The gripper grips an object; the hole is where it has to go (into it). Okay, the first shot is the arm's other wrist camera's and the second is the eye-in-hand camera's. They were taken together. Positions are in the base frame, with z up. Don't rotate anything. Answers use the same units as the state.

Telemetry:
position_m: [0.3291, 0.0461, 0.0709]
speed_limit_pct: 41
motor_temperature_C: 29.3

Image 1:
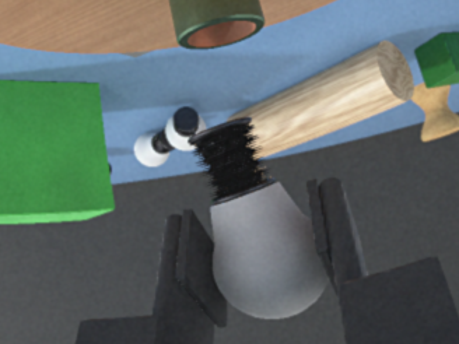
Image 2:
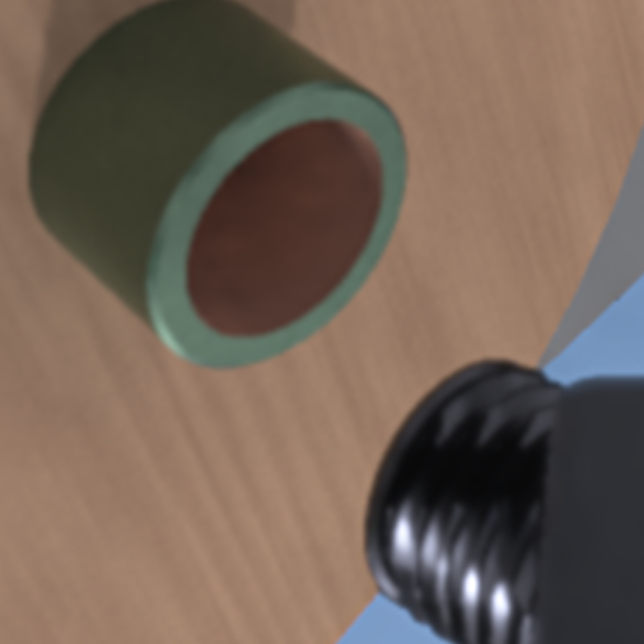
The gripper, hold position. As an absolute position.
[0.3291, 0.0461, 0.0709]
